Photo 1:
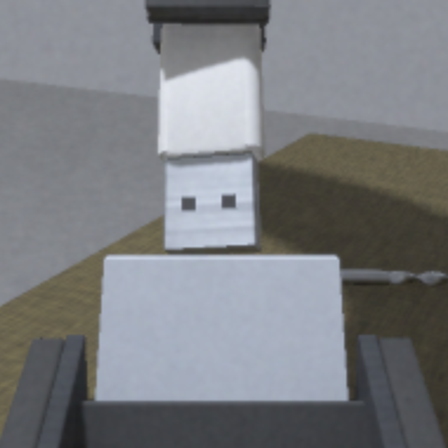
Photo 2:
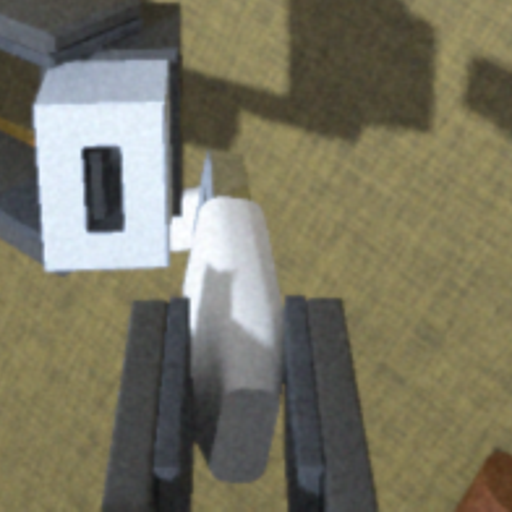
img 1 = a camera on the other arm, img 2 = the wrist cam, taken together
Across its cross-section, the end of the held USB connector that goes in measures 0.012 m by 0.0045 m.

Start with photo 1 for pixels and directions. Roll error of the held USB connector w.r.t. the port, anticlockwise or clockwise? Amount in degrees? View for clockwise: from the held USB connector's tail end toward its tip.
11.3° clockwise

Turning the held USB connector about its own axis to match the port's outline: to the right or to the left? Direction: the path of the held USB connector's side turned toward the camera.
right

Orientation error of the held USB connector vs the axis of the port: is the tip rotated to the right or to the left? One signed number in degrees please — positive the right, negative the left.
0.8

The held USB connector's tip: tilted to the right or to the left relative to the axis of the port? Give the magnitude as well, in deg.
0.8° right

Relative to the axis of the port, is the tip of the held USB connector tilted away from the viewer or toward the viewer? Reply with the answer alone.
toward

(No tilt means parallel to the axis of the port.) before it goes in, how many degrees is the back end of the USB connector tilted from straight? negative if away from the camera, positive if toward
-2.5°

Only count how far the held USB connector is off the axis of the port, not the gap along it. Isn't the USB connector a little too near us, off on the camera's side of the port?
No

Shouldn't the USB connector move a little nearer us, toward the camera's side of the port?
Yes

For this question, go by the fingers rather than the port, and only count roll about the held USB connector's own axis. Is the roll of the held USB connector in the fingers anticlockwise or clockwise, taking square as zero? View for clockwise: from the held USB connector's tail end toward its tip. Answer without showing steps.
clockwise
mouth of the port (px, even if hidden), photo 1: (221, 265)
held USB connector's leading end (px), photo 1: (212, 252)
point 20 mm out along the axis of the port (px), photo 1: (221, 90)
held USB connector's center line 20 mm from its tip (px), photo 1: (211, 102)
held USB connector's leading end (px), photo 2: (216, 193)
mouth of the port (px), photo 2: (103, 189)
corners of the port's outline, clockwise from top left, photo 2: (80, 146), (121, 144), (125, 232), (85, 233)
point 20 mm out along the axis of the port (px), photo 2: (84, 295)
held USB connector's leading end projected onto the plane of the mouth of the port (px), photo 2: (216, 178)
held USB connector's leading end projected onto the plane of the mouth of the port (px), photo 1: (212, 279)
